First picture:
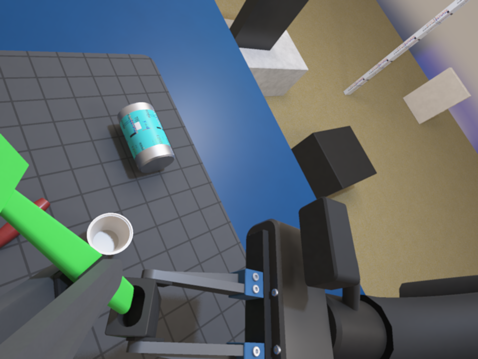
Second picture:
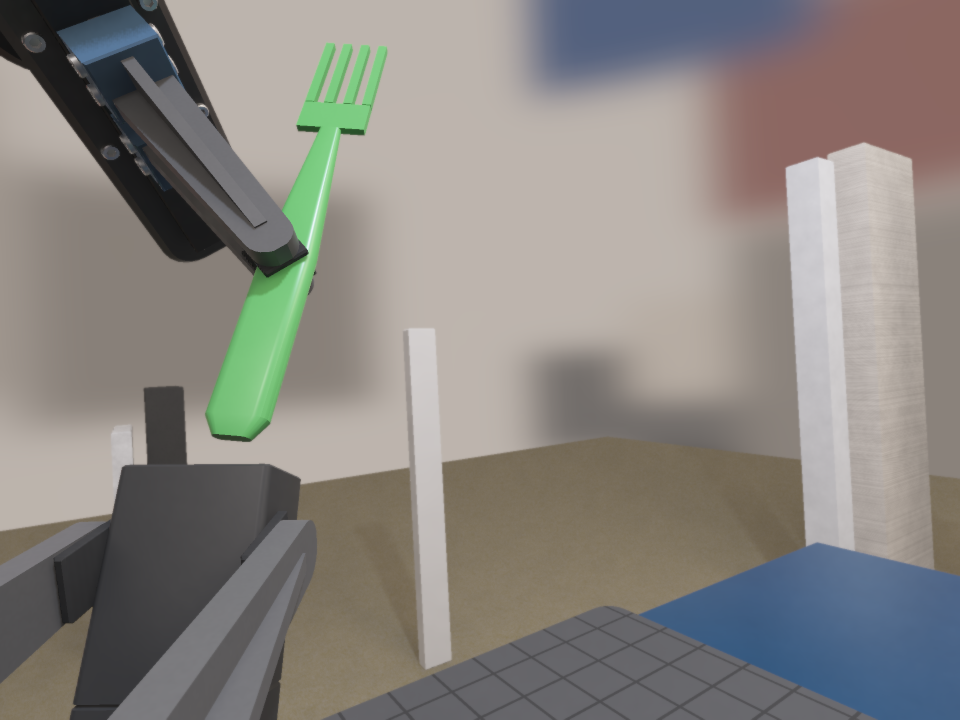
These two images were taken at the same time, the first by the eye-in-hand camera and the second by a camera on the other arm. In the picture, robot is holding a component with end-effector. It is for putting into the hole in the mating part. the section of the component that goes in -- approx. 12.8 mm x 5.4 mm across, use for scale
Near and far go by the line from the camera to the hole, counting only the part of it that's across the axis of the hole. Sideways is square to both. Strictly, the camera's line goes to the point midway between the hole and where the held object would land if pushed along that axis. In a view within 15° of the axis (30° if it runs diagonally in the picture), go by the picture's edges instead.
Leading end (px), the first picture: (128, 300)
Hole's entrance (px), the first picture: (131, 305)
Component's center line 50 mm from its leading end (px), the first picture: (82, 263)
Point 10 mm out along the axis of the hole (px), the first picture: (128, 302)
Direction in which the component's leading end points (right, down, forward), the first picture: [-0.03, 0.60, 0.80]
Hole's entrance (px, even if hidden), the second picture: (218, 471)
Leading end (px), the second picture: (231, 438)
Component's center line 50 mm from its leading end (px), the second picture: (295, 240)
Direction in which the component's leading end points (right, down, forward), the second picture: [-0.08, 0.87, -0.49]
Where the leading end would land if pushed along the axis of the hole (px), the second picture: (226, 472)
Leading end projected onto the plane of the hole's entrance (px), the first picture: (130, 302)
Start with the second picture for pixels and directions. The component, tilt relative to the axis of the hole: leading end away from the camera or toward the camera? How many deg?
Toward, 6.4°
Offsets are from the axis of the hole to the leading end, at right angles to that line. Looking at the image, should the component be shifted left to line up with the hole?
Yes
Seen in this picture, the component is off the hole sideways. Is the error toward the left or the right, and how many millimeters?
Toward the right, 1.4 mm
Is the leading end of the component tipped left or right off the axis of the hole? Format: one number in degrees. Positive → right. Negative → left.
-8.8
